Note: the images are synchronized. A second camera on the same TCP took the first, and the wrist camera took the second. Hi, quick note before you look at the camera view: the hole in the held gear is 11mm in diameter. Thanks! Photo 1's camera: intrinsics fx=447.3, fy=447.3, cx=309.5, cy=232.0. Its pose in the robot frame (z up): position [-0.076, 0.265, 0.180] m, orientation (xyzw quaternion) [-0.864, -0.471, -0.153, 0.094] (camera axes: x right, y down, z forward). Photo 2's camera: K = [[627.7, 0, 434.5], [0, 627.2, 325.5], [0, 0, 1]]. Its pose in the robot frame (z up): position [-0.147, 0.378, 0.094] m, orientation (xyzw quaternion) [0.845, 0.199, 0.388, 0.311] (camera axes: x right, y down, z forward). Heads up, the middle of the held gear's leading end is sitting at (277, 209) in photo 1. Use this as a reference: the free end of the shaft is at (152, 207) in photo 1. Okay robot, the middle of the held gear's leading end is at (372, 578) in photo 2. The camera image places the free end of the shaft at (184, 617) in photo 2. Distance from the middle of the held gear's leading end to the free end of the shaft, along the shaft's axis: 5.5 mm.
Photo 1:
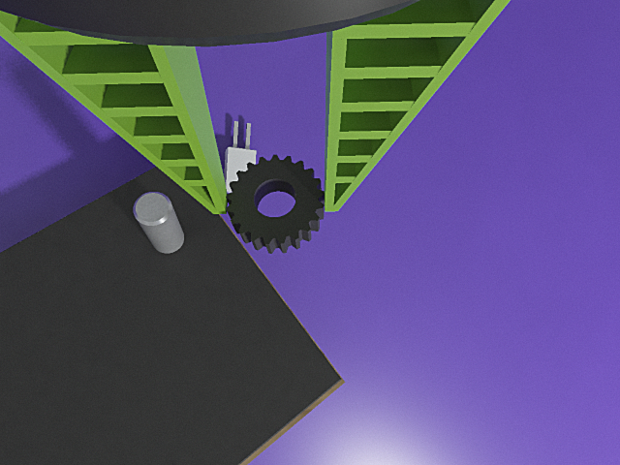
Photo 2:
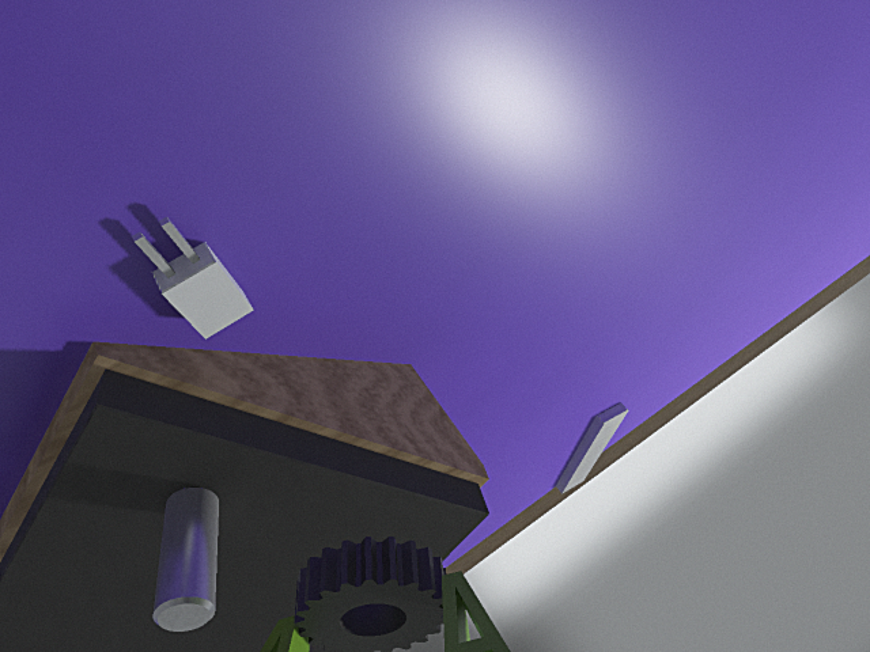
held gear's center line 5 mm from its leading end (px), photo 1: (275, 201)
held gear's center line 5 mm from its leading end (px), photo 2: (373, 606)
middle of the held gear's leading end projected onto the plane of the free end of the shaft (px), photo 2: (367, 551)
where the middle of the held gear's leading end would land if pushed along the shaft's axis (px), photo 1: (276, 217)

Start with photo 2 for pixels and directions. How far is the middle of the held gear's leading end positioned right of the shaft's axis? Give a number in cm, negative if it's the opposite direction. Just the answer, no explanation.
3.24

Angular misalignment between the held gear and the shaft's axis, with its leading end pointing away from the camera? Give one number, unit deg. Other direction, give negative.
-3

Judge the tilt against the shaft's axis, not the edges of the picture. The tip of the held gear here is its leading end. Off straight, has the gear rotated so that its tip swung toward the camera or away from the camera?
Toward the camera

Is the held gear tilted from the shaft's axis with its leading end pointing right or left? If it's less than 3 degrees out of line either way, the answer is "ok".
right

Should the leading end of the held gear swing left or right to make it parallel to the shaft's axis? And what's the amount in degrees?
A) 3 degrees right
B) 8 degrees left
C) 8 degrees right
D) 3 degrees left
B

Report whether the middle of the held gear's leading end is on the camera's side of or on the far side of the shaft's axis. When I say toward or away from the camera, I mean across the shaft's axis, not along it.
camera's side

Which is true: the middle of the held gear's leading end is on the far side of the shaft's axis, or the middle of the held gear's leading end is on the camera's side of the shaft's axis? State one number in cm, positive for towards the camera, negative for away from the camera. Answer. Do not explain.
1.22

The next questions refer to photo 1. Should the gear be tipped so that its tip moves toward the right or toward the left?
Its tip should move toward the left.

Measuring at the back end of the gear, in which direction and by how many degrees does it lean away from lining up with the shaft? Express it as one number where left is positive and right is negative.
+8°
